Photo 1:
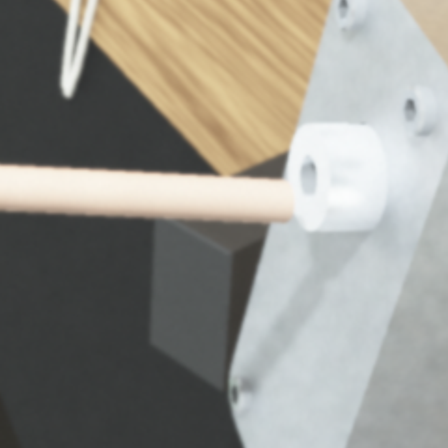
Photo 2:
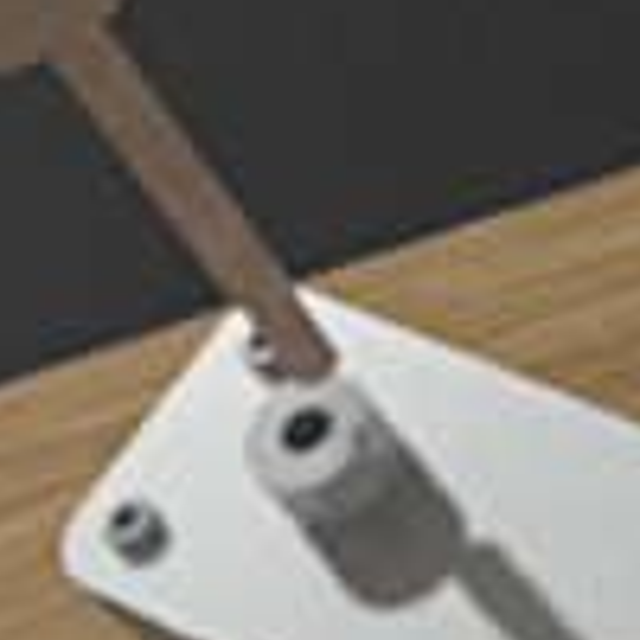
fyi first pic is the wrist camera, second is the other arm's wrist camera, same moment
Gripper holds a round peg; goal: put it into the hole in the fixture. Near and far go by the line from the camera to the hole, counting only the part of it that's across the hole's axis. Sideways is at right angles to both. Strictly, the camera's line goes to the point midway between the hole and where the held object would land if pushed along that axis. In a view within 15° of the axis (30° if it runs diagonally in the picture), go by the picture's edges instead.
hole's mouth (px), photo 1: [308, 177]
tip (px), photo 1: [284, 202]
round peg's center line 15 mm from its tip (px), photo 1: [133, 194]
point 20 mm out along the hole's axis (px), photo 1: [101, 176]
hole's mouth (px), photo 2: [306, 429]
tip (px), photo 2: [316, 366]
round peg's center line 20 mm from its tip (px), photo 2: [182, 185]
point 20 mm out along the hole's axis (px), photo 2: [181, 279]
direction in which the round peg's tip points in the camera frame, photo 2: [0.30, 0.70, 0.65]
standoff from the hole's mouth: 3.4 mm
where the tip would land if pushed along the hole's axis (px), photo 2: [336, 391]
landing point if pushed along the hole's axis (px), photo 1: [320, 202]

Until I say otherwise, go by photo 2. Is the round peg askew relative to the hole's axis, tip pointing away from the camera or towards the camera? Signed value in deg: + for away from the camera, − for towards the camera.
-8

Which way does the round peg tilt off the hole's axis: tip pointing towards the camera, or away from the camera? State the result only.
towards

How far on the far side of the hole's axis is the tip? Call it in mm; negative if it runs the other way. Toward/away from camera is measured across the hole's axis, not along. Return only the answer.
1.2

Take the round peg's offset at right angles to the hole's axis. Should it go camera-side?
Yes.

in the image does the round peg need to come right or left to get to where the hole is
left

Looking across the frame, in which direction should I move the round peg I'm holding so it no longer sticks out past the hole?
To the left.
